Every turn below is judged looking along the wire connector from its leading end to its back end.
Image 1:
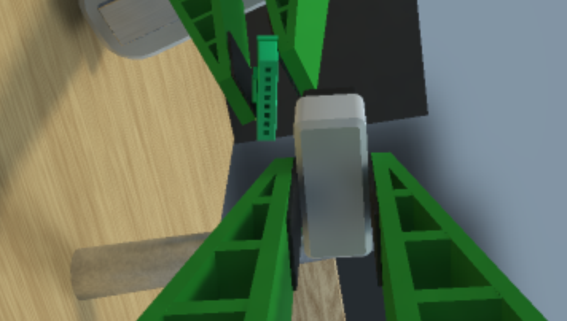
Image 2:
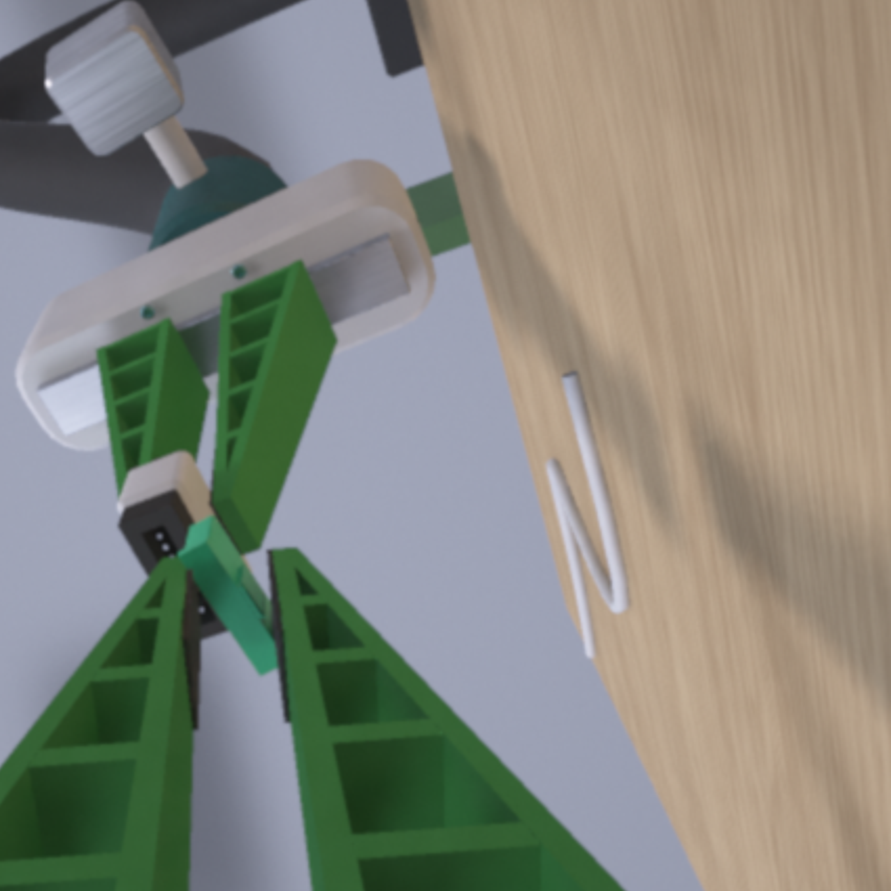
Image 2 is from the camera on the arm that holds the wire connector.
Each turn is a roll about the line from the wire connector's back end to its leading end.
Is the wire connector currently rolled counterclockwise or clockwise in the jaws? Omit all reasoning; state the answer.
Clockwise
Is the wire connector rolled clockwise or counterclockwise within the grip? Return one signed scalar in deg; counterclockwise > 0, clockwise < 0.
-26.6
